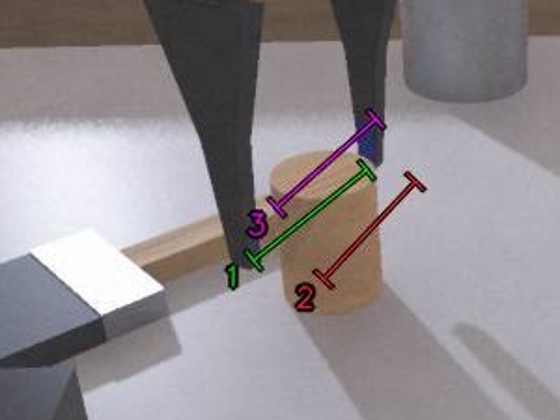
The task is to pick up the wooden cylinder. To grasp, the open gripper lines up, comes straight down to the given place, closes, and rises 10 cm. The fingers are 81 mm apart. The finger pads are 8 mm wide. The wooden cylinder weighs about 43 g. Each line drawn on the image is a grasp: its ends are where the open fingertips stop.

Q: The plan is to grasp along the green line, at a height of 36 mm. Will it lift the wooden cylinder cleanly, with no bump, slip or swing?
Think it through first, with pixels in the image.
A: Open fingertips: [253, 260] and [366, 170]
Way in: clear.
The fingers overlap it by 18 mm from their tips.
Width at the pads: 40 mm
Once gripped, the pads press on it about 5° from head-on.
Weight: about 43 g
Center of mass: [328, 232], 5 mm horizontally from the middle of where it's gripped
The pads can hold that.
Answer: Yes
